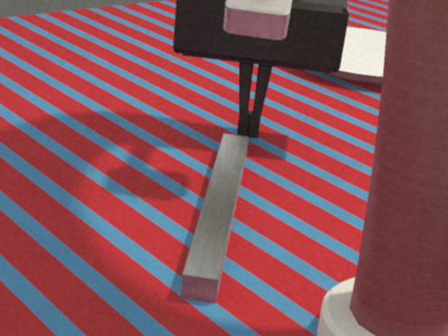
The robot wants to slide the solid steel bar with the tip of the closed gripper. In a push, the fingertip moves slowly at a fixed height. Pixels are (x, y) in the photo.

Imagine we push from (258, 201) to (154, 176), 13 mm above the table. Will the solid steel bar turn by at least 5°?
Yes.
